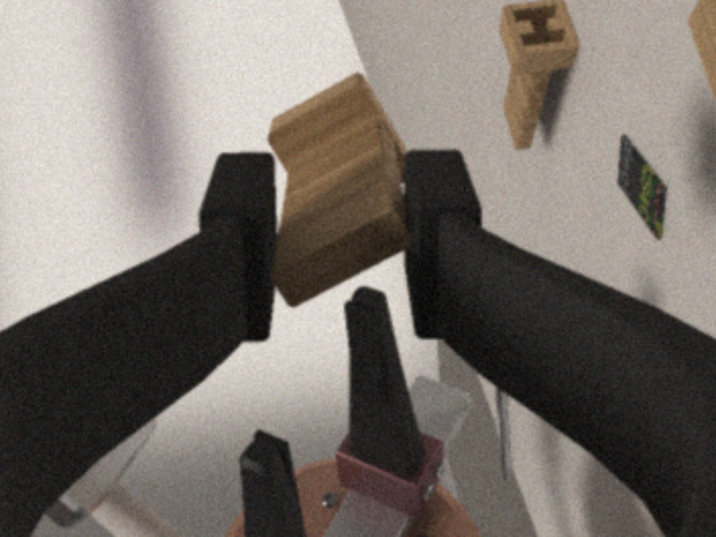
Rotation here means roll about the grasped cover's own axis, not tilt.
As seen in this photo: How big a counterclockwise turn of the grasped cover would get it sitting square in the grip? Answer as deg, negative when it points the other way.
-29

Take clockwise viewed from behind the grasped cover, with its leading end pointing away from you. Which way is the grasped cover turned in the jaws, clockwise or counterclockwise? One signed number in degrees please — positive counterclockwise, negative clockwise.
+29

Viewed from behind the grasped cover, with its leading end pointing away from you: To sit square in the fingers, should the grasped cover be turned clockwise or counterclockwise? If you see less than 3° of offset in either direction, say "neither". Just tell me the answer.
clockwise
